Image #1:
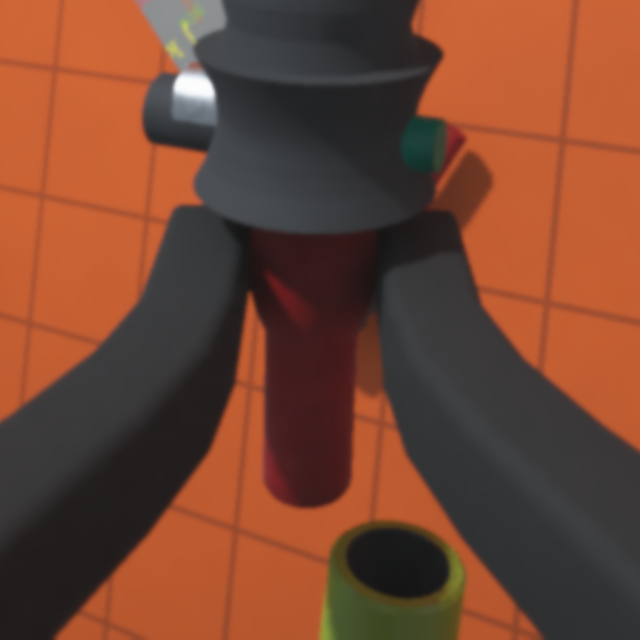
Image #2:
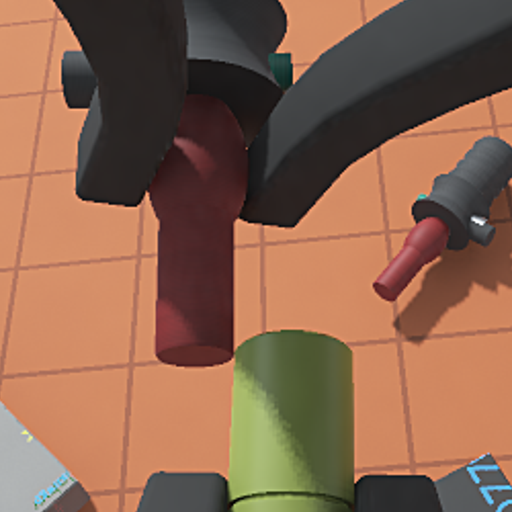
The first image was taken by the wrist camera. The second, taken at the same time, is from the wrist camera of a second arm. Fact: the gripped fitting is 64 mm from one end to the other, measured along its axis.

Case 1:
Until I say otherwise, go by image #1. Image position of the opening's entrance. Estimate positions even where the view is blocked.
(398, 561)
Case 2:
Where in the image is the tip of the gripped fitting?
(307, 479)
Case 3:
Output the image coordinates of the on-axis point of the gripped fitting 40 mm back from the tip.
(318, 68)
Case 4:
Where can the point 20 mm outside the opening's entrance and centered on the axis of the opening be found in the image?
(424, 341)
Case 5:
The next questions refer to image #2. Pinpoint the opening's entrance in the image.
(294, 352)
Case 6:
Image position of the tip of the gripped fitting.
(194, 356)
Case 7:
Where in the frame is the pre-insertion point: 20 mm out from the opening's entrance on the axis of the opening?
(297, 185)
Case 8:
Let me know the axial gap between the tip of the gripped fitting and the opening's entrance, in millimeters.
1.5 mm
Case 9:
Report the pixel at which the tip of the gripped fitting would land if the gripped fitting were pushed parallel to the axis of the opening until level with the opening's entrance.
(193, 370)
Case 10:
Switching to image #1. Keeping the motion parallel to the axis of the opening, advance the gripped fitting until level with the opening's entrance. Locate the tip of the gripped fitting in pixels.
(305, 494)
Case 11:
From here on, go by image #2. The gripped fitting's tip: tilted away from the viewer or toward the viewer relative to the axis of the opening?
Away
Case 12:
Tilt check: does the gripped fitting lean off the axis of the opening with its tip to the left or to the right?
Right
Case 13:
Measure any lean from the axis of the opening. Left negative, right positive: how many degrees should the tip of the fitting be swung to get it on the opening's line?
-3°
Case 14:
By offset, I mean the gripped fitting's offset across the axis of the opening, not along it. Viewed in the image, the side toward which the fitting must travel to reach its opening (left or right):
Right
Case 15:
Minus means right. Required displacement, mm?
-10.2 mm
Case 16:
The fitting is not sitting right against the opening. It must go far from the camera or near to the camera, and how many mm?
Near to the camera, by 5.7 mm.
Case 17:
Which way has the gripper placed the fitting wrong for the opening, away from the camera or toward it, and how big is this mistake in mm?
Away from the camera, 5.7 mm.
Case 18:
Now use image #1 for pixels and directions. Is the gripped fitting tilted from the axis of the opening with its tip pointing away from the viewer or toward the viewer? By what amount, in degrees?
Away, 6°
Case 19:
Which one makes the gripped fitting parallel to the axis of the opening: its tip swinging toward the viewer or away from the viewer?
Toward
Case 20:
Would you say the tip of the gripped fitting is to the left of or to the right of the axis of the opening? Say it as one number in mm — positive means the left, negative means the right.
8.9
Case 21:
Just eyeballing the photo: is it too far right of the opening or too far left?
It's too far left.
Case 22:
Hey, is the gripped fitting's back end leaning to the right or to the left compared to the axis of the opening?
Left
